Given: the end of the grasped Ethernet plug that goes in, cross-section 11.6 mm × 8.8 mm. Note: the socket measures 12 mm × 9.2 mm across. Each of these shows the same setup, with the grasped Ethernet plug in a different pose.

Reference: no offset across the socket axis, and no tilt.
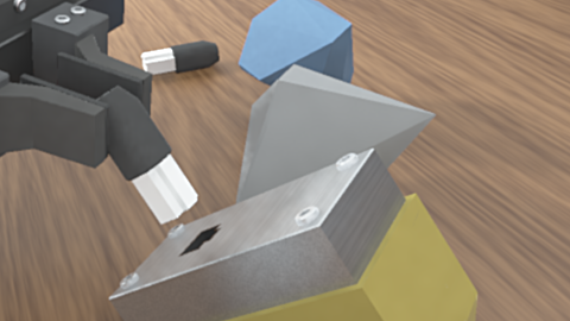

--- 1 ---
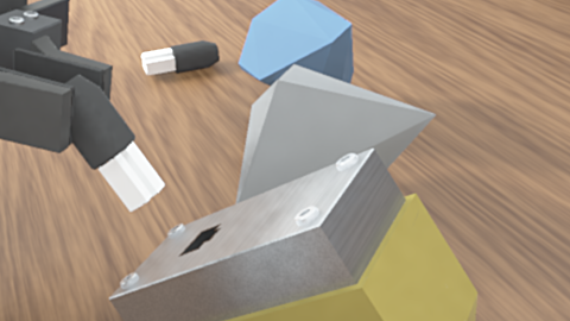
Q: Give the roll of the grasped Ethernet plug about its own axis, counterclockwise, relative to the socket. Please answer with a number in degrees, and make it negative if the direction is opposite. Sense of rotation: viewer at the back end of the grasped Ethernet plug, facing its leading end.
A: 11

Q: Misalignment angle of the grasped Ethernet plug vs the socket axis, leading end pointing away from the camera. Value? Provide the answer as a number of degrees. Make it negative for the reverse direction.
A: -1

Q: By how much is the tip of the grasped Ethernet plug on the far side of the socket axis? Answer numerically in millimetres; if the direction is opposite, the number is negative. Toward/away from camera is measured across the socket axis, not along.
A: -0.6

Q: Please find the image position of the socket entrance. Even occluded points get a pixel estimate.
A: [200, 240]

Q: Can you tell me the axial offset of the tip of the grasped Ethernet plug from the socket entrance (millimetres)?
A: 18.4 mm

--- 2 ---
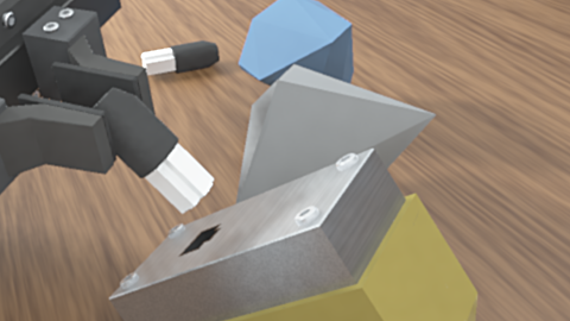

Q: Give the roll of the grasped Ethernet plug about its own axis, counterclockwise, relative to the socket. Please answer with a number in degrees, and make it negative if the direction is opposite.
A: -8

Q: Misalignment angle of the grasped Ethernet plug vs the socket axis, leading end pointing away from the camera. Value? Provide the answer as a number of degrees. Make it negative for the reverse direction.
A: 0

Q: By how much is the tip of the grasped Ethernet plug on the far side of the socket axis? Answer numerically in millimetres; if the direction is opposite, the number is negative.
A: 1.4

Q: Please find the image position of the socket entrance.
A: [200, 240]

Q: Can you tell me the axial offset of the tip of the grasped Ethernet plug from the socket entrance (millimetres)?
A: 10.3 mm

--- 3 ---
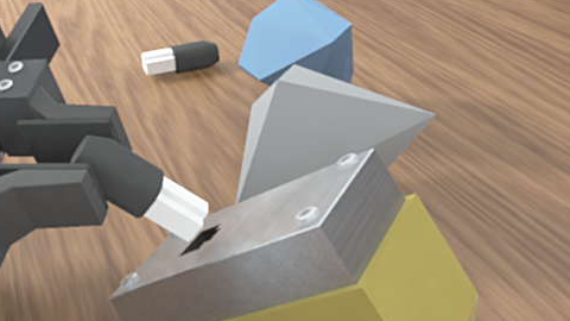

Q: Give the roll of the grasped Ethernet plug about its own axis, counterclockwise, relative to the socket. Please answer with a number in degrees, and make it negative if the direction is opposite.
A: 20

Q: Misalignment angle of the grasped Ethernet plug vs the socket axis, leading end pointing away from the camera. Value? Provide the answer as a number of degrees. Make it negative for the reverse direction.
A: 6

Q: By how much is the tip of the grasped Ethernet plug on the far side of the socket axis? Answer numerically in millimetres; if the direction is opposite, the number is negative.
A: -2.6

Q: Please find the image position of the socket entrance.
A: [200, 240]

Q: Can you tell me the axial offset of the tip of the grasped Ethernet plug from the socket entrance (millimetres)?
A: 5.4 mm

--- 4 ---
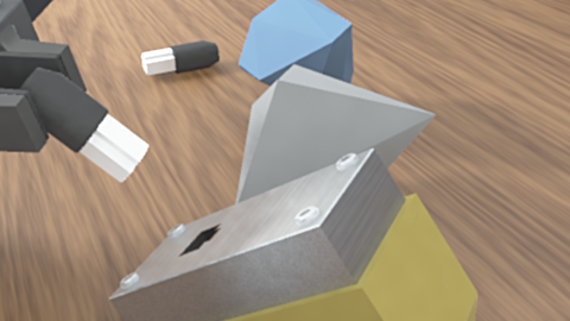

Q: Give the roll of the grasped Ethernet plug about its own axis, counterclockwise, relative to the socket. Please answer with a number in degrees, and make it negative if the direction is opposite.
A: -6

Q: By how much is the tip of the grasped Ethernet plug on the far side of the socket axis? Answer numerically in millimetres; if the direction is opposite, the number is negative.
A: 7.7

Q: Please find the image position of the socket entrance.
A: [200, 240]

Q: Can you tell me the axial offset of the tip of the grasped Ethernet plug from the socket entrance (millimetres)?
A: 27.0 mm

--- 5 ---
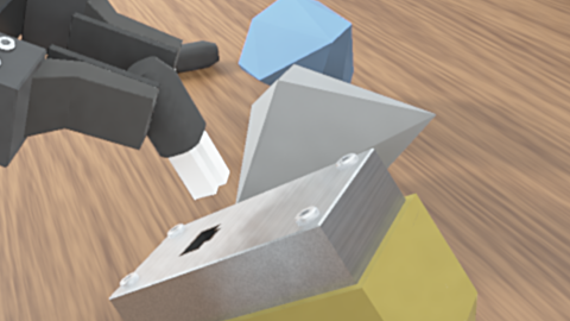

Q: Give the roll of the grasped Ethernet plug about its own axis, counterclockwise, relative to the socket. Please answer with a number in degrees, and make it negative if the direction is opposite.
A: 9

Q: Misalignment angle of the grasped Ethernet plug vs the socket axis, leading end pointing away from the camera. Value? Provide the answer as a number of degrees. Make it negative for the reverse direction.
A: 18

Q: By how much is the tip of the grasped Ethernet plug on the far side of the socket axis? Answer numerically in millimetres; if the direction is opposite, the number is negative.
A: -6.8

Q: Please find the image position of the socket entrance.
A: [200, 240]

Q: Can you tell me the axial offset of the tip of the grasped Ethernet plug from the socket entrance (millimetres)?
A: 13.2 mm

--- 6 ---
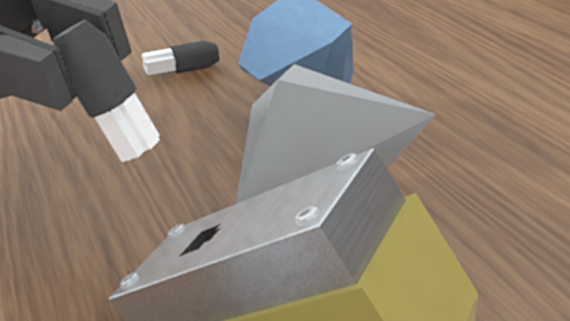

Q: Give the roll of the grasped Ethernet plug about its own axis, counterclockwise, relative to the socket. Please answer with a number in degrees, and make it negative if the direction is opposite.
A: -1

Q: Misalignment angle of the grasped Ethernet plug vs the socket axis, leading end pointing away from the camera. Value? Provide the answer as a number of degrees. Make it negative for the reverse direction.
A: 8

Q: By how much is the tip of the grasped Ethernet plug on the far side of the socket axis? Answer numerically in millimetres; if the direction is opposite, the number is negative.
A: 3.5

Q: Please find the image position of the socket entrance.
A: [200, 240]

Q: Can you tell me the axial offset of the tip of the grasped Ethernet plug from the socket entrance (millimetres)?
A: 30.1 mm

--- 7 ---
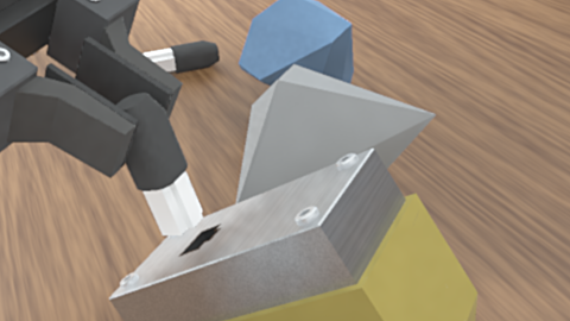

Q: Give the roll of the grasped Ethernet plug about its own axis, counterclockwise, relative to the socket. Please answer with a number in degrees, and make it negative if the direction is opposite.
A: -2

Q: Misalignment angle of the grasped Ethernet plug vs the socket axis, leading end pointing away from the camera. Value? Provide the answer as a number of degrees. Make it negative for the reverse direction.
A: 14

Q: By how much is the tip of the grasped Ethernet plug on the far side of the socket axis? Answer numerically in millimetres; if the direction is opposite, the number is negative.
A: -1.7

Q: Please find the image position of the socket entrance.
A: [200, 240]

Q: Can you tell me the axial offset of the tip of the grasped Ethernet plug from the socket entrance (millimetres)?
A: 7.0 mm
